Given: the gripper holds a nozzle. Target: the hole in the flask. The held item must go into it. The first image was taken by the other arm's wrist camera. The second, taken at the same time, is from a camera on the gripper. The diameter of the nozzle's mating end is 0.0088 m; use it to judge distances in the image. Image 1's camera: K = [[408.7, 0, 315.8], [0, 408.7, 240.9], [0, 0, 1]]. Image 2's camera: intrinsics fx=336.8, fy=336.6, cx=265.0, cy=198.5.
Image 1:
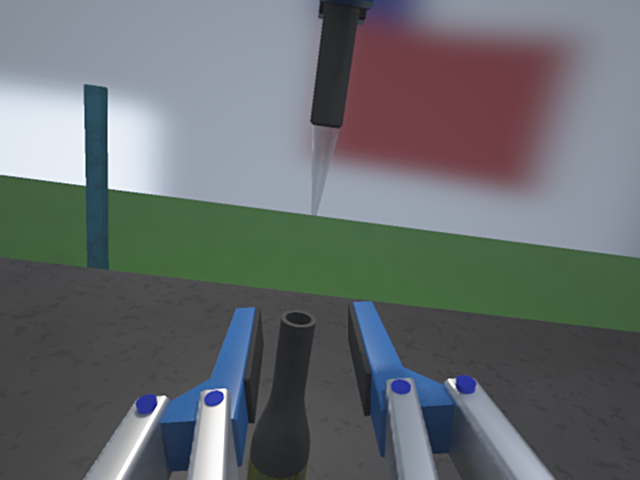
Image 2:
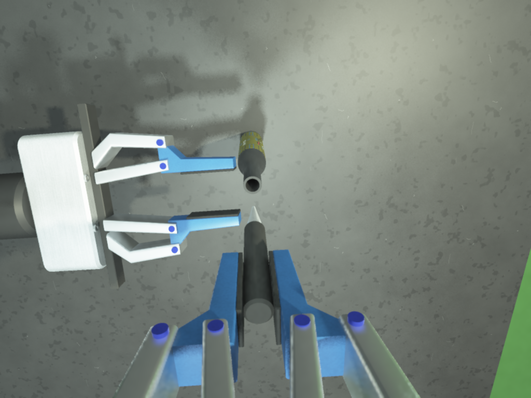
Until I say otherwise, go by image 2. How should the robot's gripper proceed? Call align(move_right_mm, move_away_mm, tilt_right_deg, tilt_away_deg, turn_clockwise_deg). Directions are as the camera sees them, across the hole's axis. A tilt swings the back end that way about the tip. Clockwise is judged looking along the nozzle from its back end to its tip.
align(-0.1, -0.2, 0, 0, 0)
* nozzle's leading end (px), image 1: [313, 215]
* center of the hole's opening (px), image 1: [298, 318]
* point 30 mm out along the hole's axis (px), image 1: [309, 240]
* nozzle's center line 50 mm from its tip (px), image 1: [335, 56]
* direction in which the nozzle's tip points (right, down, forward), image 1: [-0.13, 0.95, 0.28]
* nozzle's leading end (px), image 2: [253, 207]
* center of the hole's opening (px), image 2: [252, 185]
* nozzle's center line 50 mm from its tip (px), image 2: [255, 250]
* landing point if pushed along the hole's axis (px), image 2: [252, 185]
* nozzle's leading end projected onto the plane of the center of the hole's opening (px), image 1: [299, 318]
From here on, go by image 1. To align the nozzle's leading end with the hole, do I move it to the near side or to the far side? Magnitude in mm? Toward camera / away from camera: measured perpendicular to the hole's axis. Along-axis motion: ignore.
near side, 0.1 mm
